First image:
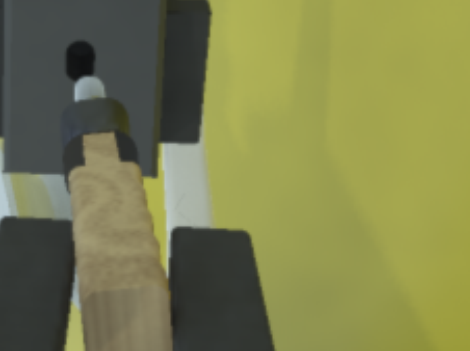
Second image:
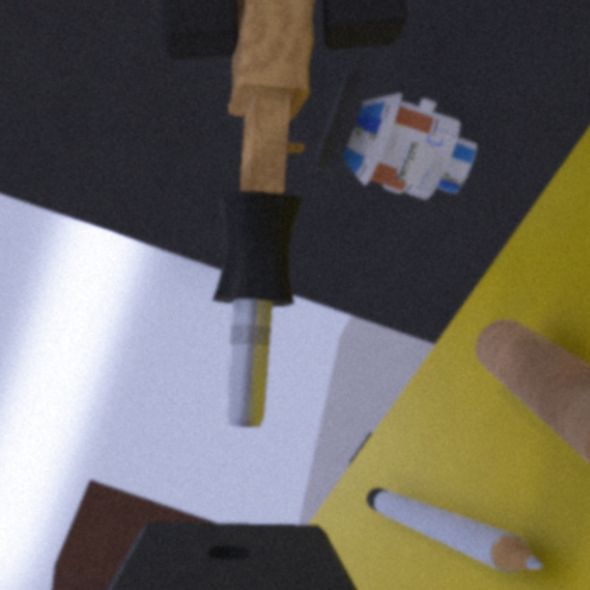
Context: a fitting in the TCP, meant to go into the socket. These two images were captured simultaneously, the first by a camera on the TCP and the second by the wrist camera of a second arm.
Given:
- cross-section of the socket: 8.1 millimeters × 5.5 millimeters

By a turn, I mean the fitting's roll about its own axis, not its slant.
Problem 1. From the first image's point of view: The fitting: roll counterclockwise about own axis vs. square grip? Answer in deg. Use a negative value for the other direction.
7
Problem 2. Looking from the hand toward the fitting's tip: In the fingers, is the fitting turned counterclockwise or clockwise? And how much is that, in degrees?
Counterclockwise, 7°
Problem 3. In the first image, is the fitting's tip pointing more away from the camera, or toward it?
Away
